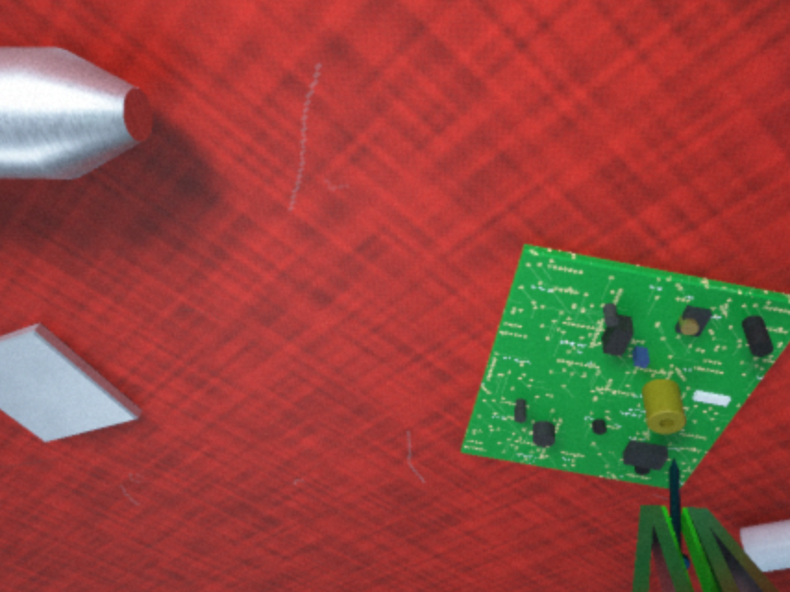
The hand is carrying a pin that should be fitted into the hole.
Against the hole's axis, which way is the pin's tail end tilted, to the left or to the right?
left

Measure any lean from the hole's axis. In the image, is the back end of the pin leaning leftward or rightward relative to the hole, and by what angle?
Leftward, 7°

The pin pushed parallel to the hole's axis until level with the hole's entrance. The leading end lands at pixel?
[667, 421]

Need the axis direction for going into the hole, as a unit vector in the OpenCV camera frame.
[0.08, -0.64, 0.76]

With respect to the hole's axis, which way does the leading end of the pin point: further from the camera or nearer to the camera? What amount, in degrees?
9° further

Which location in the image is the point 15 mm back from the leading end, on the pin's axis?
[675, 512]

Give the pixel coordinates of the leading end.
[673, 458]

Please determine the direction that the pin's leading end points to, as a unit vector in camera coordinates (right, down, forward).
[0.24, -0.53, 0.81]

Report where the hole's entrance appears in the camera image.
[666, 423]
